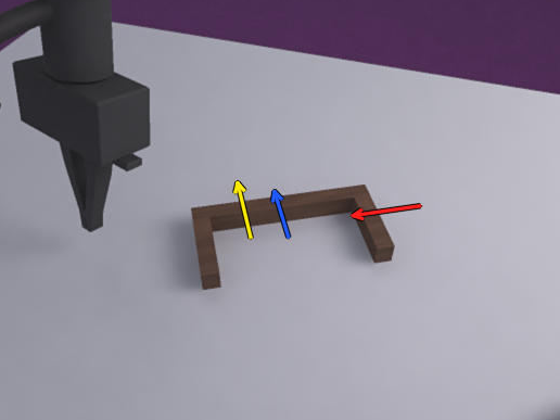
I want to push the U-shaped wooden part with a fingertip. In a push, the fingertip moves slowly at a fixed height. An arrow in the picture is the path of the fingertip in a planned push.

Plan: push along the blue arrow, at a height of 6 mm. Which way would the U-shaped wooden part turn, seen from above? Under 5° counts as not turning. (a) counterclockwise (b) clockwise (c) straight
c
